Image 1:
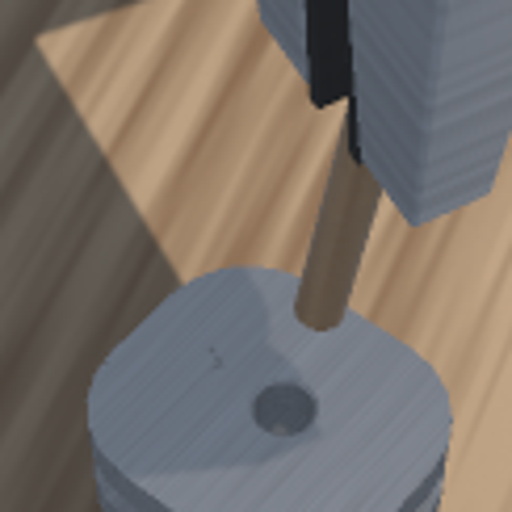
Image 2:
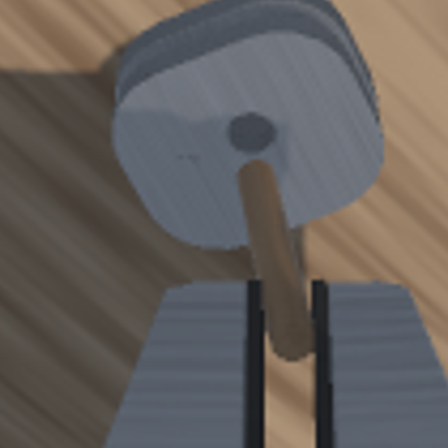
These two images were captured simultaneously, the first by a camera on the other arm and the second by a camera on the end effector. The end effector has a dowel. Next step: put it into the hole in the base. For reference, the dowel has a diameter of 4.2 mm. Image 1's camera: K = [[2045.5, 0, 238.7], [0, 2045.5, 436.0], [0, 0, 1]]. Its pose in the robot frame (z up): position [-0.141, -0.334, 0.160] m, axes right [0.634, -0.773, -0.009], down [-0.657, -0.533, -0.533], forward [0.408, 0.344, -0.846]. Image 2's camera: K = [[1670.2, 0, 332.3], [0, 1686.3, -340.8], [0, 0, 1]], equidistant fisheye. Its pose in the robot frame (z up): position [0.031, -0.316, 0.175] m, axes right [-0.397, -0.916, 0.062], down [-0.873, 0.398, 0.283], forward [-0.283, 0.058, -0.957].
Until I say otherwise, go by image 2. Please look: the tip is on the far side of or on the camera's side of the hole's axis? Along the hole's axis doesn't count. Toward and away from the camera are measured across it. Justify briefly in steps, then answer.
Image 2: tip at [256, 177], hole at [251, 135]
Image 1: tip at [319, 309], hole at [284, 406]
Let g be the gap along the axis, d the offset away from image 2's camera, and s the offset to the right in image 2
s ≈ 0.4 mm
In image 2 it looks 4.5 mm out along the axis: 0.54 g + 0.84 d = 4.5
In image 1 it looks 7.9 mm out along the axis: 0.55 g - 0.41 d - 0.73 s = 7.9
Solving: g = 12.8 mm, d = -2.9 mm
Answer: Camera's side

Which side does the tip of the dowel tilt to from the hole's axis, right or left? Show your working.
Tip at [256, 177]
30 mm back along its center line: [290, 327]
If it were straight, that would be at [263, 358]
The difference has a component of 28.0 px right
At about 11.03 px/mm, that's 28.0 / 11.03 = 2.5 mm
Its back end leans asin(2.5 / 30) = 5° that way, so its tip points left
Answer: Left

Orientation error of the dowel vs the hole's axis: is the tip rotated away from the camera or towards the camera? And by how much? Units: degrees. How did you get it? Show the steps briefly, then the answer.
If it were straight, the dowel would be seen about 34° from end-on
It's seen about 28° from end-on
Its back end leans 34 - 28 = 6° towards the camera, so its tip points away from the camera
Answer: Away, 6 degrees
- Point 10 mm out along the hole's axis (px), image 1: [285, 340]
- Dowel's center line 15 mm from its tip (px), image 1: [351, 196]
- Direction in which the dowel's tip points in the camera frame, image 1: [-0.13, 0.51, 0.85]
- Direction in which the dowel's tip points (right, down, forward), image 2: [-0.14, -0.17, 0.97]
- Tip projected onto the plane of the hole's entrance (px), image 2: [253, 114]
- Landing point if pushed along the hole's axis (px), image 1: [315, 396]

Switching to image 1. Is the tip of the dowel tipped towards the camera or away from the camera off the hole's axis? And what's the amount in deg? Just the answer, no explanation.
Away, 1 degree
